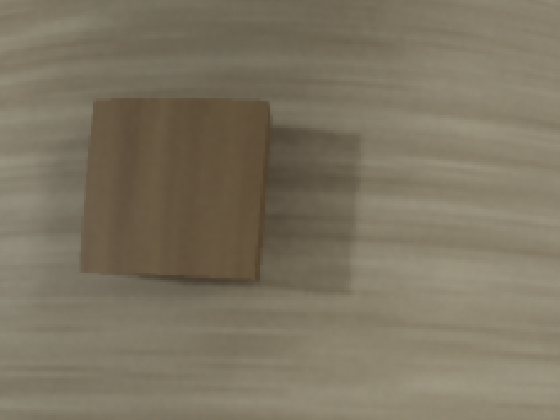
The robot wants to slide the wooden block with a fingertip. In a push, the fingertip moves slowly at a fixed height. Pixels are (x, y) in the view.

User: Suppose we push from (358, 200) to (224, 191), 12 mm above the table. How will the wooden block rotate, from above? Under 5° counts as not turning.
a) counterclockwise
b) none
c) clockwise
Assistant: b
